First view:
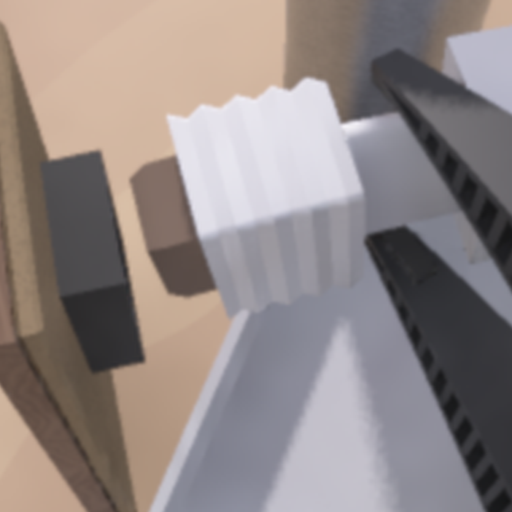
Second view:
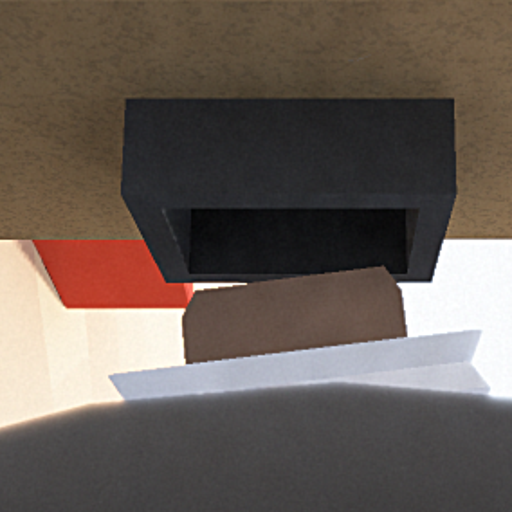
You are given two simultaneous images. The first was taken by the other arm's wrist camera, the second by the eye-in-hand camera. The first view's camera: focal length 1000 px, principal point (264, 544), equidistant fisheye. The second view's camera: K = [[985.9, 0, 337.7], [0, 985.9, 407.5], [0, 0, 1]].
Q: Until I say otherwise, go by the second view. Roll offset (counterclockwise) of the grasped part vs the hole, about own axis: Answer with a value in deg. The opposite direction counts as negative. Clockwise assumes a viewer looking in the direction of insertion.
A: 4

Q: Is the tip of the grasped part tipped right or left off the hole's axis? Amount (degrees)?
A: 6° left

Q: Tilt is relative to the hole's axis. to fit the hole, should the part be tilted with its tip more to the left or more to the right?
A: right

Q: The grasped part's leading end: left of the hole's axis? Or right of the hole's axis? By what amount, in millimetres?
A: 0.2 mm right

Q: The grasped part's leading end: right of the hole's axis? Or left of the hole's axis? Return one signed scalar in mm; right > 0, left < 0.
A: 0.2

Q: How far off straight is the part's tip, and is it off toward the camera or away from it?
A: 2°, toward the camera

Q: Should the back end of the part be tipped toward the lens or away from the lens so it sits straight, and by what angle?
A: Toward the lens, 2°

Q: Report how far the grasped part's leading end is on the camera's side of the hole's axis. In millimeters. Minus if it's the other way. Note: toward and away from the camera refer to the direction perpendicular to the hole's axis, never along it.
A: -3.2

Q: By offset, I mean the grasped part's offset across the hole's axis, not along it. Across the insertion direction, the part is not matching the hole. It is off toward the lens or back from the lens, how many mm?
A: Back from the lens, 3.2 mm.

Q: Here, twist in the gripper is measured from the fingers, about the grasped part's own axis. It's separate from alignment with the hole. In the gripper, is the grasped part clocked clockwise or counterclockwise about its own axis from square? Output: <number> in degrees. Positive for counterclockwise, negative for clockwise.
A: 3
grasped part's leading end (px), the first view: (149, 238)
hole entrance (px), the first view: (124, 260)
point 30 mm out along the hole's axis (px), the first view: (302, 227)
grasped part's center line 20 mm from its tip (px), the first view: (265, 206)
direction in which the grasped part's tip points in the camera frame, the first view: [-0.96, 0.26, 0.05]
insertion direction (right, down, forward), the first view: [-0.98, 0.20, -0.05]
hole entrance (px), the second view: (294, 243)
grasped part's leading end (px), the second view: (296, 296)
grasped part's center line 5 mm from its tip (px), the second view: (300, 341)
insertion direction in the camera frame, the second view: [0.00, -0.98, 0.21]
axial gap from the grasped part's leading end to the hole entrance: 4.7 mm
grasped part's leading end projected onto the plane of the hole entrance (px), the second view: (296, 254)
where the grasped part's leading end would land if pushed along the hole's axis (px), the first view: (121, 244)
